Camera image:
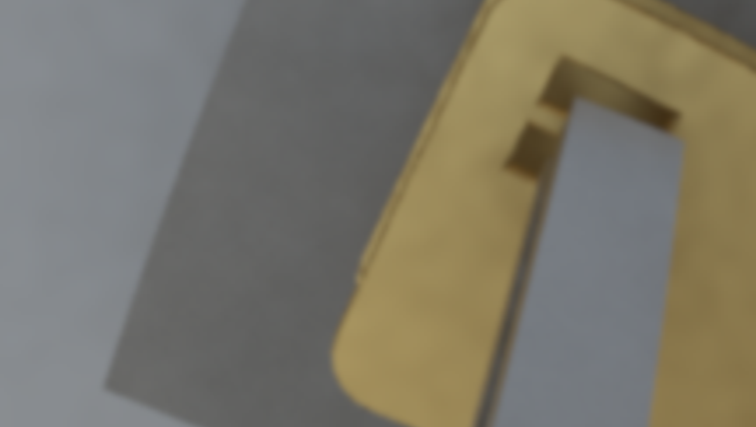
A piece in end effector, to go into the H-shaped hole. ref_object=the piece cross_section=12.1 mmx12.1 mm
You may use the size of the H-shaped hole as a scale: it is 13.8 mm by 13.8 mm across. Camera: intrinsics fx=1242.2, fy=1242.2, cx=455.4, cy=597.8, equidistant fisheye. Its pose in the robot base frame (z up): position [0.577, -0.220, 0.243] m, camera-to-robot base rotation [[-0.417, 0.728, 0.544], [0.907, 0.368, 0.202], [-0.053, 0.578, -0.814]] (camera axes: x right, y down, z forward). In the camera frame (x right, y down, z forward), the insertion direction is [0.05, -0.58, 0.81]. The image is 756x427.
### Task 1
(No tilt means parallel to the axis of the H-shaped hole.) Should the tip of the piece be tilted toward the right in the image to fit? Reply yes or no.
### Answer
no
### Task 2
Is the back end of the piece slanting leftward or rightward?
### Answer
It slants leftward.
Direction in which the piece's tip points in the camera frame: [0.20, -0.80, 0.57]
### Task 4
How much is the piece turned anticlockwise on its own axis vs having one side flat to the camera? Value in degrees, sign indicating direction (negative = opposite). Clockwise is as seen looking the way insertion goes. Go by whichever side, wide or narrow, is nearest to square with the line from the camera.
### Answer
-13
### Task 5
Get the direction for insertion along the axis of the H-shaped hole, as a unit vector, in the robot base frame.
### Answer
[0.00, 0.00, -1.00]
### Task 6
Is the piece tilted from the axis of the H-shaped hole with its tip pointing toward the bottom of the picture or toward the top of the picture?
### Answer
Up
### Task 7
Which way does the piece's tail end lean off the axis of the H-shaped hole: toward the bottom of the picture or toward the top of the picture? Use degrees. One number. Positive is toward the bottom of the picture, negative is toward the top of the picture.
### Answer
19
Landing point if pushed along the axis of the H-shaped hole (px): [606, 149]
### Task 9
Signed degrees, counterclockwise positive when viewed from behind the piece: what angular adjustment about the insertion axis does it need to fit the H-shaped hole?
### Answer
-5
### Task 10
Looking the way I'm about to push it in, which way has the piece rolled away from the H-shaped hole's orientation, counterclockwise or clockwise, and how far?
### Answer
Counterclockwise, 5°.
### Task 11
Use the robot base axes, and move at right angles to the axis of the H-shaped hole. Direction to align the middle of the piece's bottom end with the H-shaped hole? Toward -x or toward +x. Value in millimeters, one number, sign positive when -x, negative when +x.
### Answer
0
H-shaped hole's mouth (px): [592, 141]
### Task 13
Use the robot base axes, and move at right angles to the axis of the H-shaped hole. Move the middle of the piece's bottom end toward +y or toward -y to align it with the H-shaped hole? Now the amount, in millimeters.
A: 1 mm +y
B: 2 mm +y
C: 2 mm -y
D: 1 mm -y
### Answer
C
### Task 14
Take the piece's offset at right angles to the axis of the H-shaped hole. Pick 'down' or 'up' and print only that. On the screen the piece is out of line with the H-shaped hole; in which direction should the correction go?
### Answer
up
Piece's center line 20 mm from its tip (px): [586, 277]
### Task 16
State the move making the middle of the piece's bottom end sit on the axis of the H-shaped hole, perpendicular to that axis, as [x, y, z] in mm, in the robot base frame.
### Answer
[-0.2, -1.9, 0.0]
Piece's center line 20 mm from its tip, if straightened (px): [622, 217]
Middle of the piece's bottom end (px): [609, 161]
